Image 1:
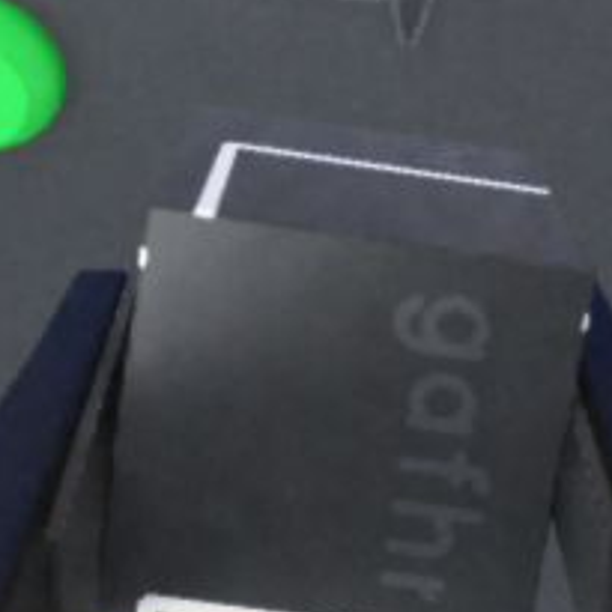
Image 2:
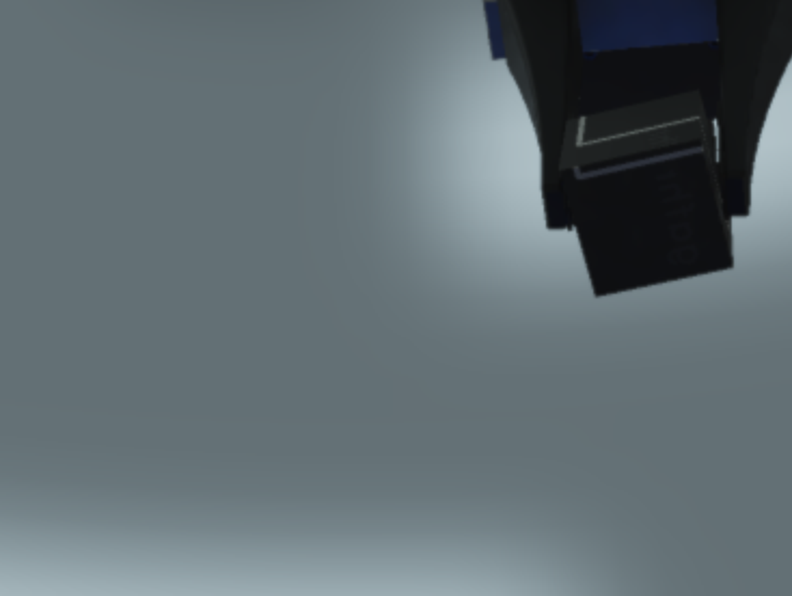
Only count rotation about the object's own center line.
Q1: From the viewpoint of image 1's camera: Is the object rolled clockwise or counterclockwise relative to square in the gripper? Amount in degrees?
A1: clockwise, 9.0°
